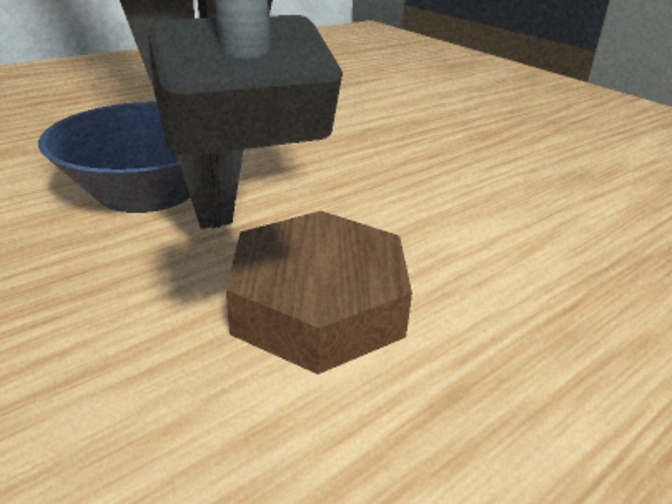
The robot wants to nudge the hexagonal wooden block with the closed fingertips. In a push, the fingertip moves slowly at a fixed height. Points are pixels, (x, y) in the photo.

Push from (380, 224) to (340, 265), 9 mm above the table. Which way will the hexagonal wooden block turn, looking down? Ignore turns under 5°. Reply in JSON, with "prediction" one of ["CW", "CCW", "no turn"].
{"prediction": "no turn"}
